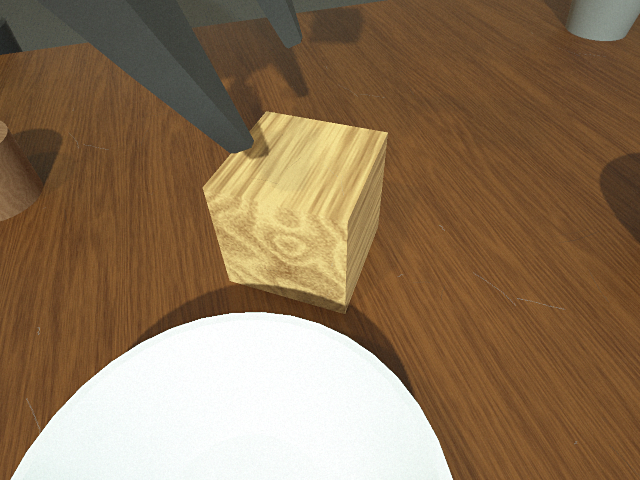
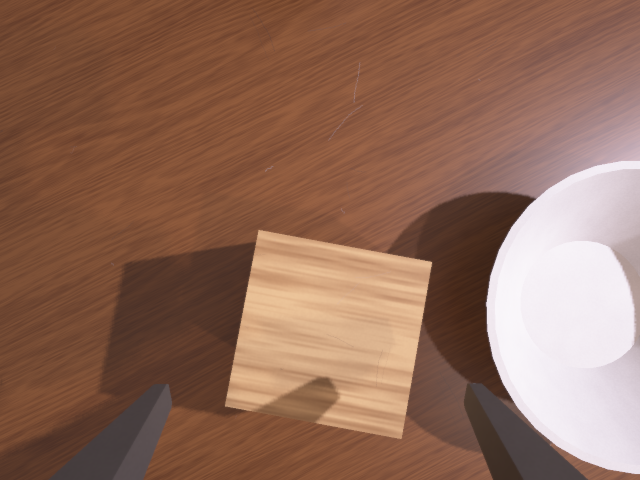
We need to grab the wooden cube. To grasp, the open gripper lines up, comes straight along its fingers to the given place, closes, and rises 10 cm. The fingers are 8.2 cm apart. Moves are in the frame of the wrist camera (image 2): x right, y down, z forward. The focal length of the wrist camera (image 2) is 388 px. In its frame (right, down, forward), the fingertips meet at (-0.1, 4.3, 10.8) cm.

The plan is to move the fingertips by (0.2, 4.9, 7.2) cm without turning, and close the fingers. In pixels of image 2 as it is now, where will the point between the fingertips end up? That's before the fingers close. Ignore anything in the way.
(324, 437)

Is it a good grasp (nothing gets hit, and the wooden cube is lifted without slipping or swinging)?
No

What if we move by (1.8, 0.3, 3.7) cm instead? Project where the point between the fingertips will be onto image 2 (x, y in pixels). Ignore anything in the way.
(365, 361)

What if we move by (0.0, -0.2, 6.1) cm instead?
(318, 332)
